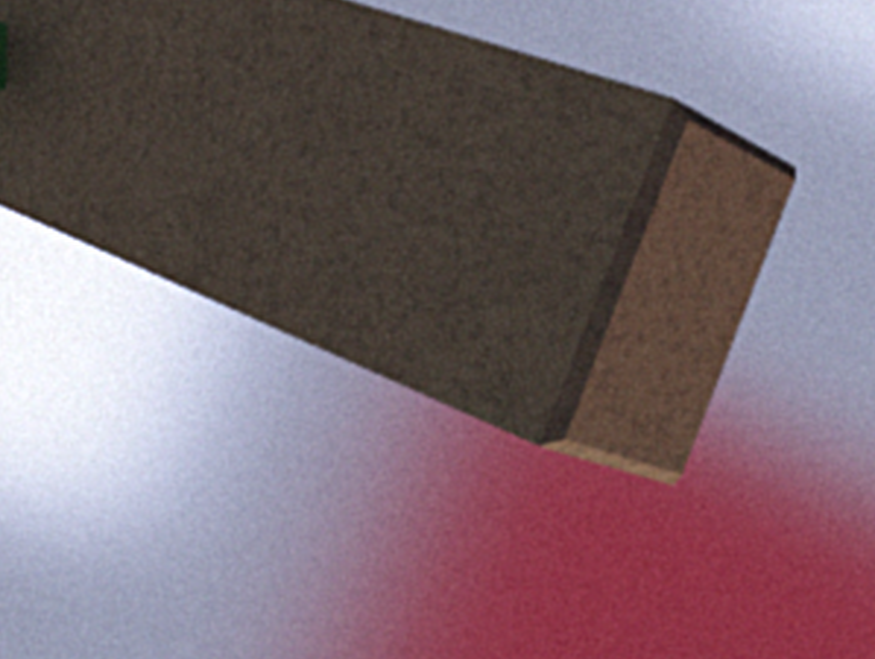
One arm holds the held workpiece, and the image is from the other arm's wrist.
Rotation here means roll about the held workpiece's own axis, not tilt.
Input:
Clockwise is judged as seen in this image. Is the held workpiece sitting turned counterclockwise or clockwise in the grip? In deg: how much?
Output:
Clockwise, 7°

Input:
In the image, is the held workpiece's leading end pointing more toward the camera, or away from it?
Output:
Toward

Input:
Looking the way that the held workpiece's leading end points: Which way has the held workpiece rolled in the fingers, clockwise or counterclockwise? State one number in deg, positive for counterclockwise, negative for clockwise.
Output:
7

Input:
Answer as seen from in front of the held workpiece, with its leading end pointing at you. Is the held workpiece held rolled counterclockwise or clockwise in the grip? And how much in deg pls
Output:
Clockwise, 7°
